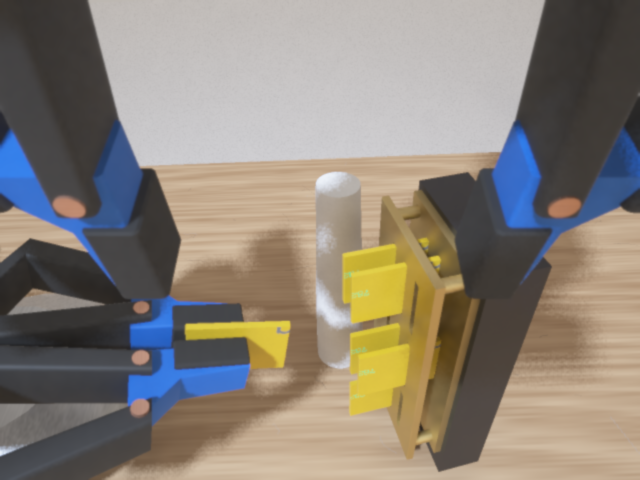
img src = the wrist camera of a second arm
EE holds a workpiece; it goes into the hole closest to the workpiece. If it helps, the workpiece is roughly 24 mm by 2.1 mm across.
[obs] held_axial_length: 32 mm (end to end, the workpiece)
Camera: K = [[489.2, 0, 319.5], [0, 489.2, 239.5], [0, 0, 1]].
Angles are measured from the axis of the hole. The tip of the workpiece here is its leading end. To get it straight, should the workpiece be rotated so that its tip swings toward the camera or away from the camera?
Toward the camera
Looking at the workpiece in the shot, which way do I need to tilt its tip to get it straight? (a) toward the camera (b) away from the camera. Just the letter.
a
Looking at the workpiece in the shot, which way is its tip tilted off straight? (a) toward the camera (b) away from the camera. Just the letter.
b
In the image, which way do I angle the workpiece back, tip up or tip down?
Tip up
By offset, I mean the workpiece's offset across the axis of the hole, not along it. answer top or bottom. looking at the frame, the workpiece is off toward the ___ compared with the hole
bottom
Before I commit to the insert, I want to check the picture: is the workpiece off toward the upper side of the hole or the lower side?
It's off toward the lower side in the picture.
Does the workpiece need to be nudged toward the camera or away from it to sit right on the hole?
Toward it
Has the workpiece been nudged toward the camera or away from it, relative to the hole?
Away from it
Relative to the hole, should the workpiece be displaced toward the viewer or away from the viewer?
Toward the viewer
